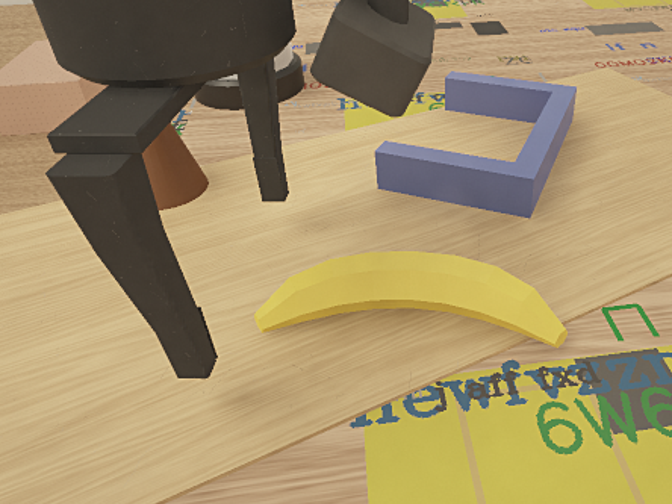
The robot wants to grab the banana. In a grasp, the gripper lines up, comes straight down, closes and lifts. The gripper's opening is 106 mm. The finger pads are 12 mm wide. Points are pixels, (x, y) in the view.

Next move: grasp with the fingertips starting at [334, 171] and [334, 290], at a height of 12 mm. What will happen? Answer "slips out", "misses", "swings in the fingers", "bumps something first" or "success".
bumps something first
